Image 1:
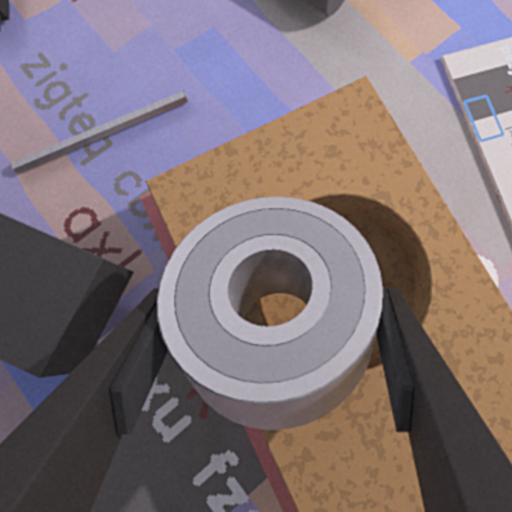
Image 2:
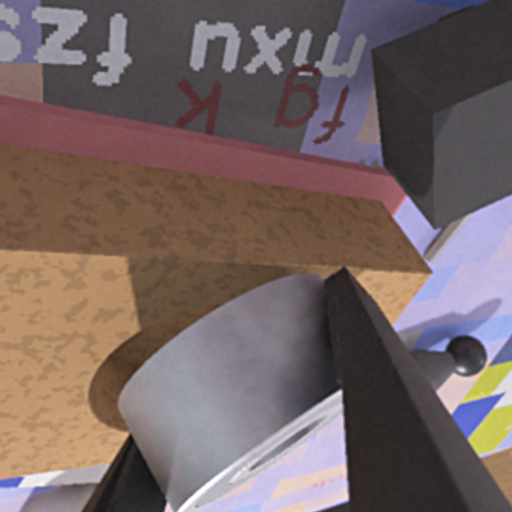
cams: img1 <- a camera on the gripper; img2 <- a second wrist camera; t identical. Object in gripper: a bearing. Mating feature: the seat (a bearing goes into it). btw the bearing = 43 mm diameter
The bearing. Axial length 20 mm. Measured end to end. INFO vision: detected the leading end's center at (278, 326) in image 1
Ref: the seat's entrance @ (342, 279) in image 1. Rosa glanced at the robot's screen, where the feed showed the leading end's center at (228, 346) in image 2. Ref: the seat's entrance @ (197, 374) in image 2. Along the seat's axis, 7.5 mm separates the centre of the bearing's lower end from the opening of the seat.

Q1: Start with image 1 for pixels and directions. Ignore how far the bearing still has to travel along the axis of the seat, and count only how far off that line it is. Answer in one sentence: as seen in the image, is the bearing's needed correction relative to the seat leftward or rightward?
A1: Its needed correction is rightward.
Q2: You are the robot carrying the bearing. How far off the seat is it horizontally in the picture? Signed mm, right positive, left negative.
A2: -15.1 mm
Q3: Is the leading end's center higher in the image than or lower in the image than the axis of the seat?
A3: Lower
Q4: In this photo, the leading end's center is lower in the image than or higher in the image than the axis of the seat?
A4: Lower
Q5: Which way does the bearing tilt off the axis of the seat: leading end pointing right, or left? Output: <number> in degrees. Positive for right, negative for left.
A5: 1
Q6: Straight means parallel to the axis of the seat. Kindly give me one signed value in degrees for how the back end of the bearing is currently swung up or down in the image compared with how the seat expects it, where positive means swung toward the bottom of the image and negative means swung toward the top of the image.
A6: -20°
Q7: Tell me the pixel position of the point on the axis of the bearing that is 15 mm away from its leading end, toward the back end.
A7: (272, 298)
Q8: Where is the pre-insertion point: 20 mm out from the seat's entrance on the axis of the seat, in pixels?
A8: (348, 267)
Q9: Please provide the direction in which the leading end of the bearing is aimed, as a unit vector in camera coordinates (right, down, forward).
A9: [0.01, 0.59, 0.81]
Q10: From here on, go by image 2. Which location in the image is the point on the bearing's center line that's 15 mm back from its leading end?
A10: (272, 416)
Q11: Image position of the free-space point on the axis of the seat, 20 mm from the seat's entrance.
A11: (226, 460)
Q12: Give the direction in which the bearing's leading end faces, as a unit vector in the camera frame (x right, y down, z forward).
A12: [-0.56, -0.76, 0.33]
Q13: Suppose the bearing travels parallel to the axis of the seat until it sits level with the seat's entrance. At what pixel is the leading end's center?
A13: (216, 315)
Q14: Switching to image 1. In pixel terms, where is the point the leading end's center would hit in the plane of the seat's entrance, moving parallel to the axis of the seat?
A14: (280, 327)
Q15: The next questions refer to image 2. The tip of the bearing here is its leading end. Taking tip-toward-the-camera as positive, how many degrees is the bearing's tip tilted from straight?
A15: 17 degrees
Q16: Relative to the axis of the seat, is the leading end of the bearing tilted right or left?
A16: Left
